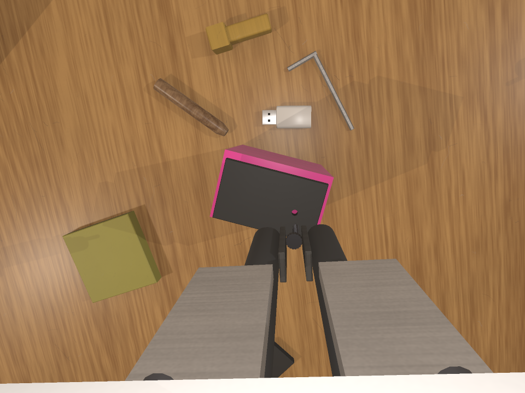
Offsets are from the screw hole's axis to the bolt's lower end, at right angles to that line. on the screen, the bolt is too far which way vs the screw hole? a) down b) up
b
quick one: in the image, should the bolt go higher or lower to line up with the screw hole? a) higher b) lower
b
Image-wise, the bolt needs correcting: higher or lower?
Lower
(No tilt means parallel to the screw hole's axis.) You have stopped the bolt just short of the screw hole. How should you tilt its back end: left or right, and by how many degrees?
Right, 3°
